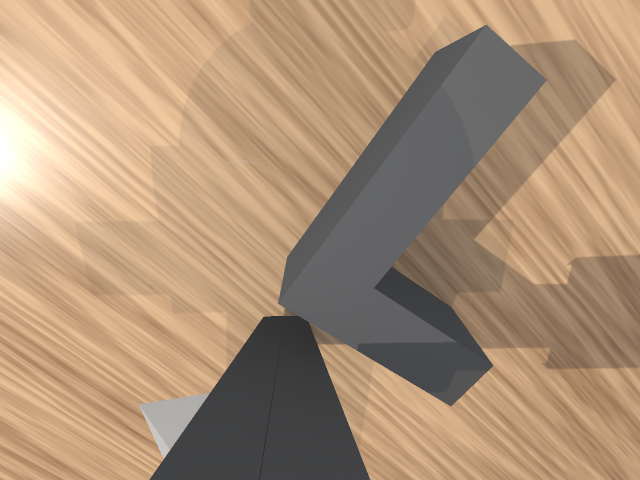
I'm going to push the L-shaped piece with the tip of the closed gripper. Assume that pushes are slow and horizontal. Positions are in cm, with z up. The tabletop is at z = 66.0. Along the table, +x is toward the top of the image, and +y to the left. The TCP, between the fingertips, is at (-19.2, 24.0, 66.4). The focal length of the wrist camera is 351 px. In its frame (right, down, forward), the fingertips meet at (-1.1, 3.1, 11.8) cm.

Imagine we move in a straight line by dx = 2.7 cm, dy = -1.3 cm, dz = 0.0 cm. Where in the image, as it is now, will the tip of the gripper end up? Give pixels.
(325, 258)

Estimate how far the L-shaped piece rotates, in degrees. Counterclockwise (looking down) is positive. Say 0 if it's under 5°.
-6
